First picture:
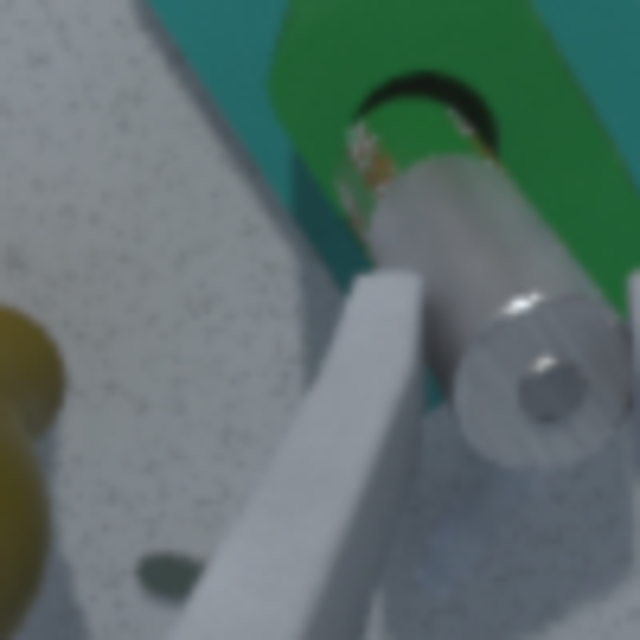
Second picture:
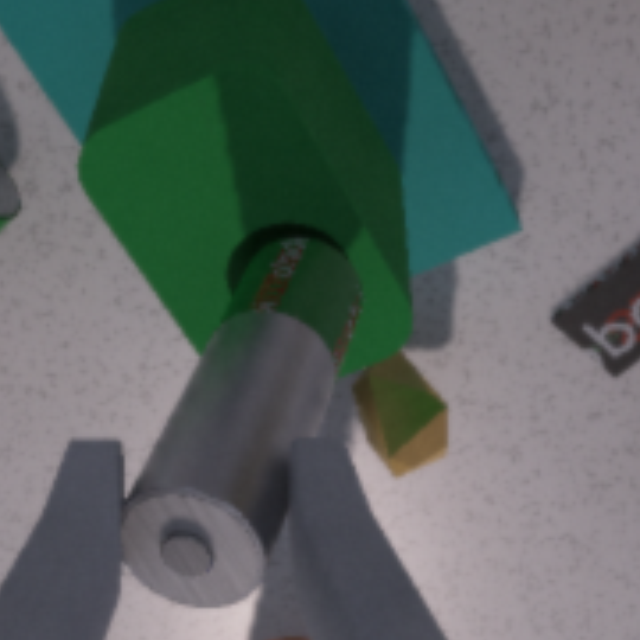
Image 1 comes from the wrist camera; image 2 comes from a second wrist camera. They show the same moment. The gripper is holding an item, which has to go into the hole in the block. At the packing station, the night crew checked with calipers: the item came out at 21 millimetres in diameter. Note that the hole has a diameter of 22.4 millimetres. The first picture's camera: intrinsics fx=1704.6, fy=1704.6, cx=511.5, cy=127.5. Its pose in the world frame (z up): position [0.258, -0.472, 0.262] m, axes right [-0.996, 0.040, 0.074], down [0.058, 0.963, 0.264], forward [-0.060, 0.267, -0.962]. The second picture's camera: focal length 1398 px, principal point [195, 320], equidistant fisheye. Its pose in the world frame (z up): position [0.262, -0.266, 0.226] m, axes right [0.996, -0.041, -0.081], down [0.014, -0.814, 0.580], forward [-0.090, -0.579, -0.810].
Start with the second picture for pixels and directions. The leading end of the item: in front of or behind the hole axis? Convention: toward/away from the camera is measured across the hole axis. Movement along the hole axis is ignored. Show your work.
The second picture: tip at [304, 290], hole at [289, 276]
The first picture: tip at [407, 167], hole at [424, 145]
Let g be the gap along the axis, d the offset away from the second picture's camera, and s the offset to the right in the second picture
s ≈ 2.7 mm
In the second picture it looks 2.3 mm out along the axis: 0.56 g + 0.83 d - 0.01 s = 2.3
In the first picture it looks 2.9 mm out along the axis: 0.27 g - 0.96 d - 0.06 s = 2.9
Solving: g = 6.3 mm, d = -1.4 mm
Final answer: in front
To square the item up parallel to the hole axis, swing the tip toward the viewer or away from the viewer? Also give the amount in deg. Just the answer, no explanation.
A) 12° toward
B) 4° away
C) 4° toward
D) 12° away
C
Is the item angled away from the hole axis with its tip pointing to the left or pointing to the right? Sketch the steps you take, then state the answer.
Tip at [304, 290]
50 mm back along its center line: [228, 462]
If it were straight, that would be at [297, 487]
The difference has a component of 70.1 px to the left
At about 6.97 px/mm, that's 70.1 / 6.97 = 10.1 mm
Its rear end leans asin(10.1 / 50) = 12° that way, so its tip points to the right
Final answer: right
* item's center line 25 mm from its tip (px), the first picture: [448, 231]
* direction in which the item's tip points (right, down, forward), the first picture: [-0.27, -0.31, 0.91]
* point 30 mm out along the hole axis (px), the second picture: [284, 381]
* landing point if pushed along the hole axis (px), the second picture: [304, 270]
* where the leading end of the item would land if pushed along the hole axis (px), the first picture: [406, 154]
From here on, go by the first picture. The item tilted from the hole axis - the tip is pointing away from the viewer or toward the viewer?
toward
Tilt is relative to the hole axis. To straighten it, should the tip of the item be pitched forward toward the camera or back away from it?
The tip should be pitched back away from the camera.
